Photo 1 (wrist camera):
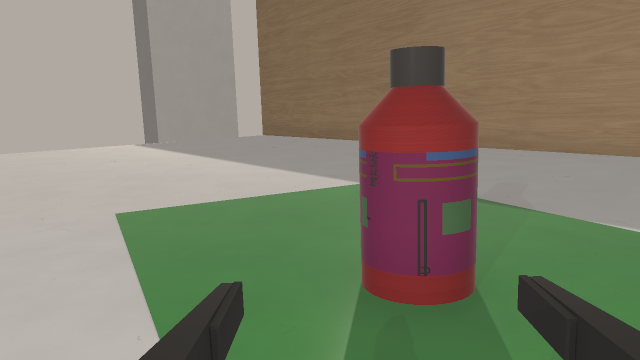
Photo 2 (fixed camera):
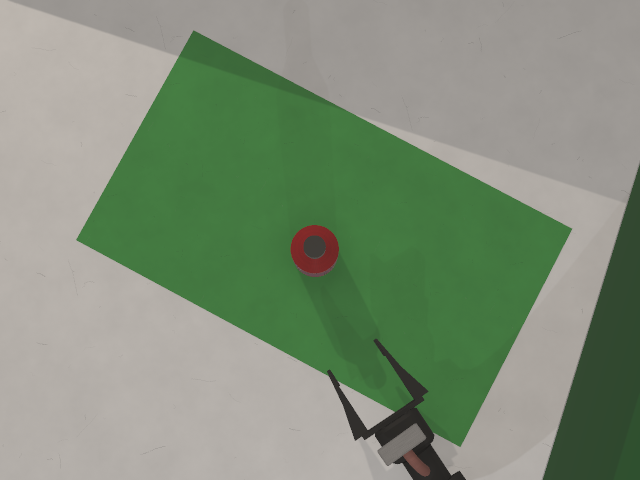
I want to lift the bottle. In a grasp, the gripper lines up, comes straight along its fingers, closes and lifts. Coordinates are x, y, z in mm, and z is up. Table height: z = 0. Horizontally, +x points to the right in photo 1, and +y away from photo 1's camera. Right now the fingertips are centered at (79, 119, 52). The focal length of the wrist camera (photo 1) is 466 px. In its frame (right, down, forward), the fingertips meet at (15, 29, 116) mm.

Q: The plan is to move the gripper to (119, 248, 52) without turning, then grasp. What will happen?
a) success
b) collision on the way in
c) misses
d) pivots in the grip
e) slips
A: a
